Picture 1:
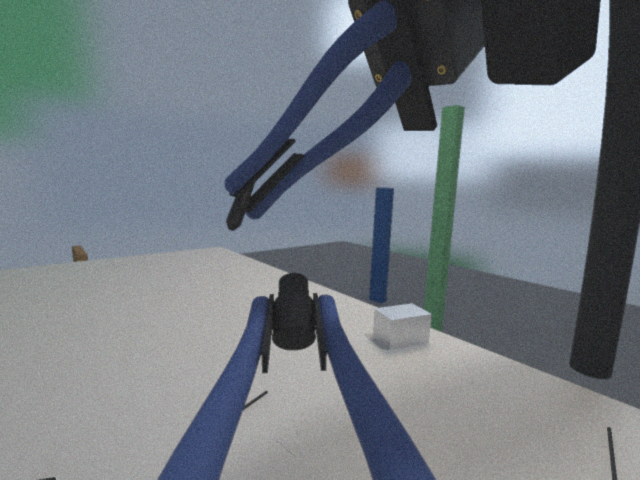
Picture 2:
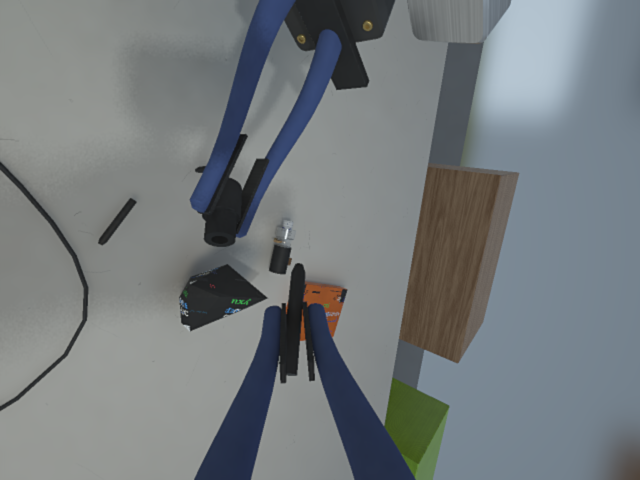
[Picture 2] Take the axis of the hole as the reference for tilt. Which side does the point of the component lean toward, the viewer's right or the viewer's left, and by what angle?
The viewer's right, 7.7°

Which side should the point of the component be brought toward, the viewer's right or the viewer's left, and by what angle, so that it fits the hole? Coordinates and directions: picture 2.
The viewer's left, 7.7°

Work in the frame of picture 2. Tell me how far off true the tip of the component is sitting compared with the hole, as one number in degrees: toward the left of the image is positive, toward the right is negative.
-7.7°

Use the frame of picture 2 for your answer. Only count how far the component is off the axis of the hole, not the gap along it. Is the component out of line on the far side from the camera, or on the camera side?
On the far side from the camera, 5.8 mm.

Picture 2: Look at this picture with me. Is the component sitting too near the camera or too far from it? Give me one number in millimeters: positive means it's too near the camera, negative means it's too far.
-5.8 mm

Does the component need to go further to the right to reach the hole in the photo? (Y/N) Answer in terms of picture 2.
N

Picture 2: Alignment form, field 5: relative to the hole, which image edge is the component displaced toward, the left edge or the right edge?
Right edge
